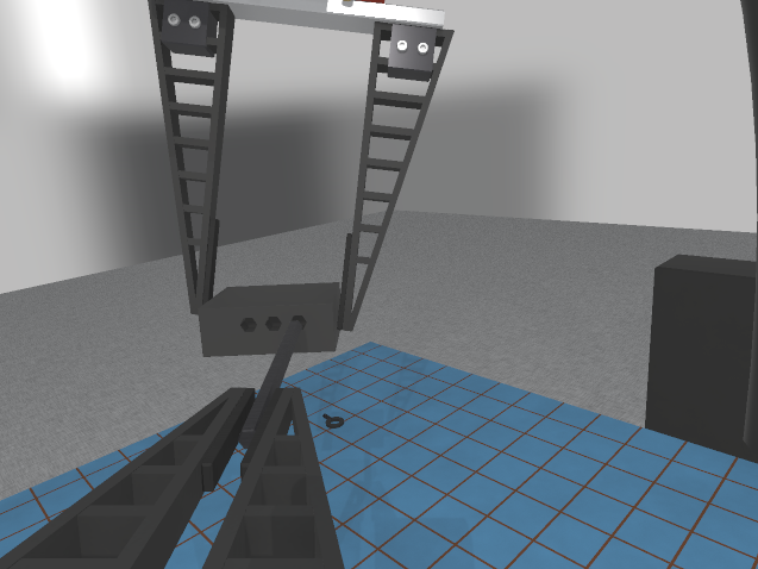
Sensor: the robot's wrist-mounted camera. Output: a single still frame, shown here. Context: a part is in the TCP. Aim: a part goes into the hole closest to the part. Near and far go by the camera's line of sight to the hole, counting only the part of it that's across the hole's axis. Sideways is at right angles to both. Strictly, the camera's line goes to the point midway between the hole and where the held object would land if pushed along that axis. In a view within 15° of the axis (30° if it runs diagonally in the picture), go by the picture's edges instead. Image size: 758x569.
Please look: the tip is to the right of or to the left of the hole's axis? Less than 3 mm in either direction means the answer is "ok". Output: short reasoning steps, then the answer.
Tip at (295, 326), hole at (298, 322)
Gap along the axis ≈ 4.9 mm
Pushed straight in, it lands at (297, 322)
Its miss has a component of 1.0 px to the left
Scale that way ≈ 2.67 px/mm
Offset = 1.0 / 2.67 = 0.4 mm
Final answer: ok

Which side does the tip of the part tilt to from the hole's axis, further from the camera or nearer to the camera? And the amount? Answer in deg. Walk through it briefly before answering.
If it were straight, the part would be seen about 18° from end-on
It's seen about 20° from end-on
Its rear end leans 20 - 18 = 2° further from the camera, so its tip points nearer to the camera
Final answer: Nearer, 2°

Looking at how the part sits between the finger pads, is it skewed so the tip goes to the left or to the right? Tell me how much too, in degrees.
Left, 1°

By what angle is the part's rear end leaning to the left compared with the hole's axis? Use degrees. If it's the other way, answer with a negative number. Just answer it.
-2
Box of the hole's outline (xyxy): [290, 315, 306, 329]
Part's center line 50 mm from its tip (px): (272, 383)
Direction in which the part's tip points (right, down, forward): [-0.02, -0.24, 0.97]
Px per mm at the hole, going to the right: 2.7
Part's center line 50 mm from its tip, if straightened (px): (269, 375)
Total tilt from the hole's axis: 3°
